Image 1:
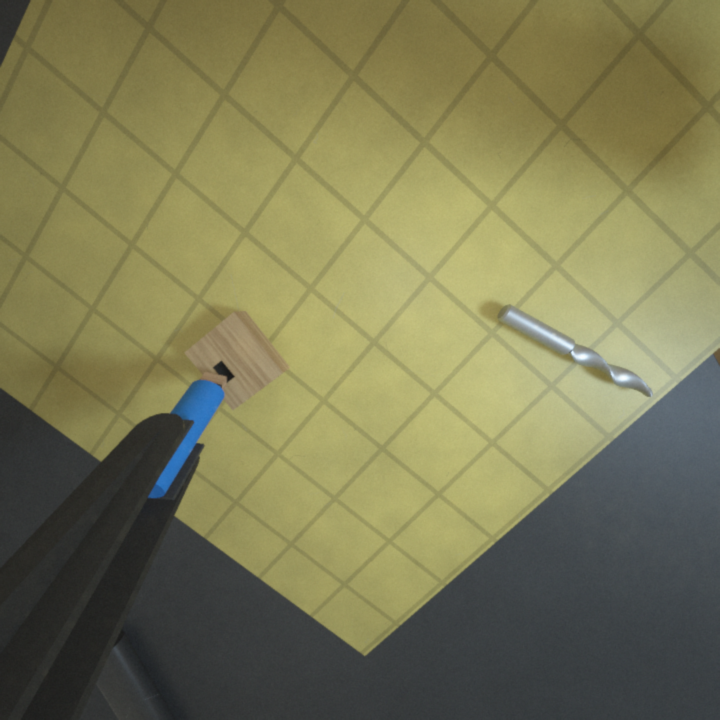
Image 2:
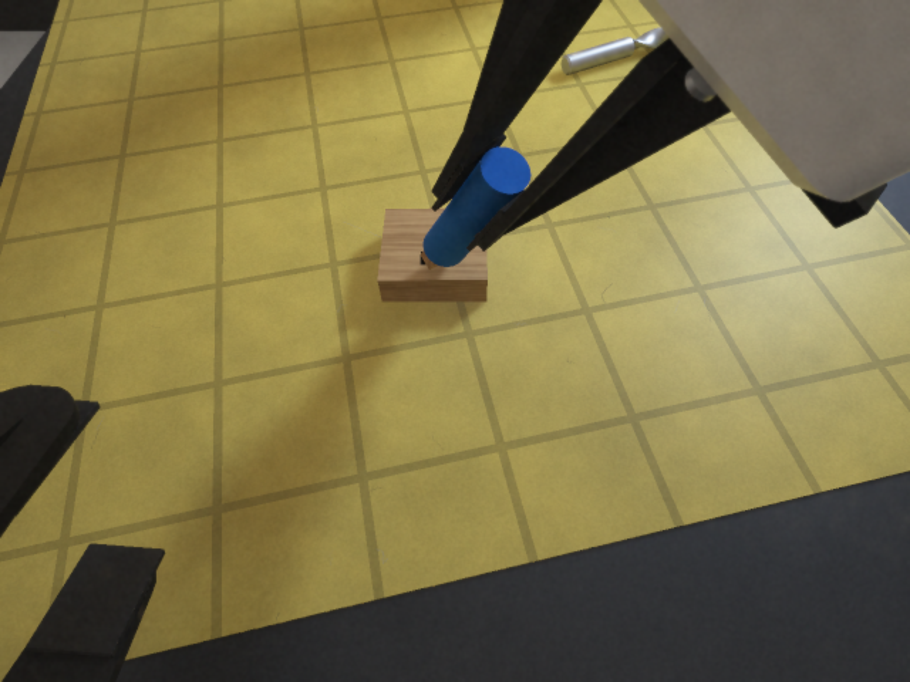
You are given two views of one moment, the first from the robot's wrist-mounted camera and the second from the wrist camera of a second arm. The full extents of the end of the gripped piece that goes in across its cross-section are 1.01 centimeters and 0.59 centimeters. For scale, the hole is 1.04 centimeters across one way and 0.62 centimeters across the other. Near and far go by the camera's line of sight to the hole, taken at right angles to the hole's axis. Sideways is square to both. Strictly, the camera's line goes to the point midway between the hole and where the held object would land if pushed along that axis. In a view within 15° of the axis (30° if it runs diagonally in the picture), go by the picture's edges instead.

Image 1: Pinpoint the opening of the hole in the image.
(223, 372)
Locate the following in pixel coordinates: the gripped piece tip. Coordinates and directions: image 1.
(216, 378)
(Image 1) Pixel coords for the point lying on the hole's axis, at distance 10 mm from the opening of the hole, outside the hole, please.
(212, 376)
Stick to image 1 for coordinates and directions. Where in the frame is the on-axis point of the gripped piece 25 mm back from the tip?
(189, 418)
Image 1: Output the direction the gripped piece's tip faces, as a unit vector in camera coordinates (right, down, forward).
[0.05, -0.61, 0.79]
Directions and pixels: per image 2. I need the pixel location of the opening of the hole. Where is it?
(435, 258)
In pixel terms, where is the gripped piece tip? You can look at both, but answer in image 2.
(436, 257)
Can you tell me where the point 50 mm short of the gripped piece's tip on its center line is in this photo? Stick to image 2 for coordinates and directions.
(497, 180)
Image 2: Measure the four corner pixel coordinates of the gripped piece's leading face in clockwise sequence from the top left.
(420, 255), (443, 245), (452, 259), (429, 269)
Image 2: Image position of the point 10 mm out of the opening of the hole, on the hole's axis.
(433, 238)
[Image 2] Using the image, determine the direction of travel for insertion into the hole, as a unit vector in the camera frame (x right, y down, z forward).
[0.02, 0.54, 0.84]
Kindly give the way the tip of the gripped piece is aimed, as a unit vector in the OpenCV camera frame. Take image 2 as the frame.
[-0.34, 0.26, 0.90]
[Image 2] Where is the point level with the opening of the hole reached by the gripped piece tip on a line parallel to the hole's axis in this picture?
(437, 264)
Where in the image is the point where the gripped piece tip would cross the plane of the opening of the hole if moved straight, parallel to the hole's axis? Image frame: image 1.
(220, 376)
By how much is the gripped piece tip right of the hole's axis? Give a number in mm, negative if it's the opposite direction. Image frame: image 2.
+0.4
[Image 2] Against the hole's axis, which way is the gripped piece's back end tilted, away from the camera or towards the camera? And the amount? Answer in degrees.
Towards, 19 degrees
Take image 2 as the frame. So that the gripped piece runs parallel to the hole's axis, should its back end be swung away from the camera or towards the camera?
Away
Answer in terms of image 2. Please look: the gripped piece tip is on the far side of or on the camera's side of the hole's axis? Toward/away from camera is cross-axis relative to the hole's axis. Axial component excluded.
Camera's side
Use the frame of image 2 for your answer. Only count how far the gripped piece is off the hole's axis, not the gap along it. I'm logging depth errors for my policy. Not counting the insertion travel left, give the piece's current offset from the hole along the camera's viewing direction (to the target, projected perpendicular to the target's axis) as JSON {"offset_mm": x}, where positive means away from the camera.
{"offset_mm": -2.9}
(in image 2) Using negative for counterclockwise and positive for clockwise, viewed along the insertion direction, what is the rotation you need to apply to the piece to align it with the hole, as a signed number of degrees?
+36°
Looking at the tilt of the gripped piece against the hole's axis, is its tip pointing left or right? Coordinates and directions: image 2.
Left
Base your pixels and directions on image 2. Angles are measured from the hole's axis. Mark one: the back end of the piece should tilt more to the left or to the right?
left
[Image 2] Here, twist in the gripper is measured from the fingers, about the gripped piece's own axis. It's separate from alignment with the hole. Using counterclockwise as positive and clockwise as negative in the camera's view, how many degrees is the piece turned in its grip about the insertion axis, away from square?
-12°
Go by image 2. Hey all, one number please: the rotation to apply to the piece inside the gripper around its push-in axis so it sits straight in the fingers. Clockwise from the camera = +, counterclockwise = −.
-12°
